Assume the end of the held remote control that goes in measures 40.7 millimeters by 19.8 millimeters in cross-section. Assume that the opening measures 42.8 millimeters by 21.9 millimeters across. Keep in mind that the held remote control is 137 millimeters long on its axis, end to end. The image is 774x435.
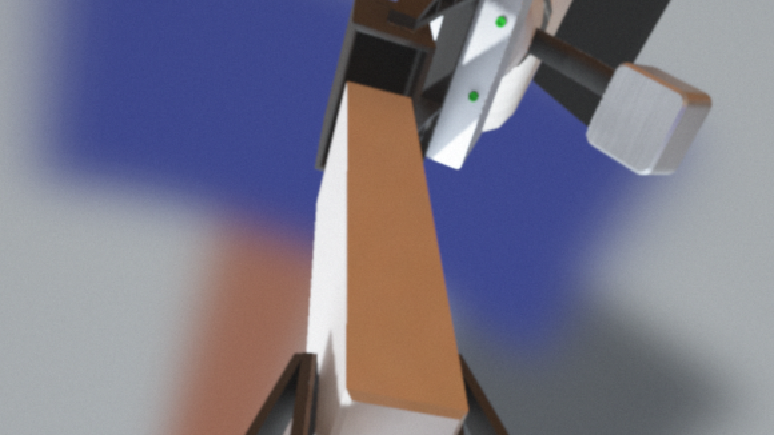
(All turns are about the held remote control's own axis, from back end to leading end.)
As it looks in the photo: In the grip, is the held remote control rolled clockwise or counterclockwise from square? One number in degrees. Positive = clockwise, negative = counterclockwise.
15
